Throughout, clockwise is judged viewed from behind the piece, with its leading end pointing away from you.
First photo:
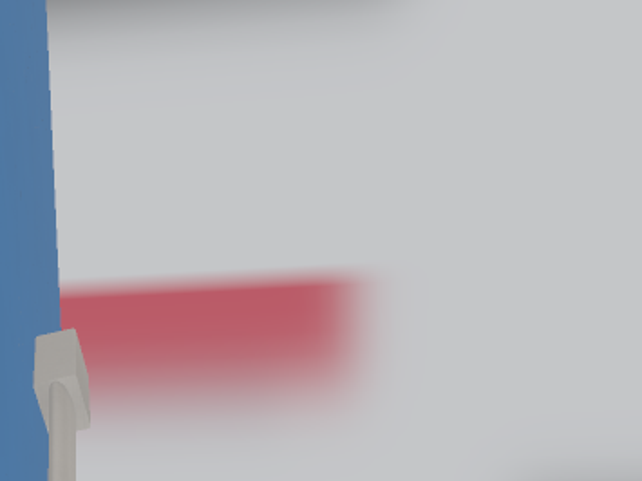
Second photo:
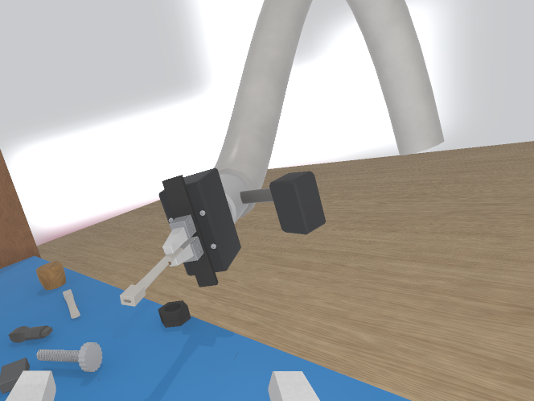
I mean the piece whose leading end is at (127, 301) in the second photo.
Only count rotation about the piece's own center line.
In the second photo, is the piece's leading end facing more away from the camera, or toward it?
toward

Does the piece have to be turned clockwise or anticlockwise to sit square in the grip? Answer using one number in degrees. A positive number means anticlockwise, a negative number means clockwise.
-14

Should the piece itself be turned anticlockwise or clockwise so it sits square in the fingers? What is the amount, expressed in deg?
14 deg clockwise
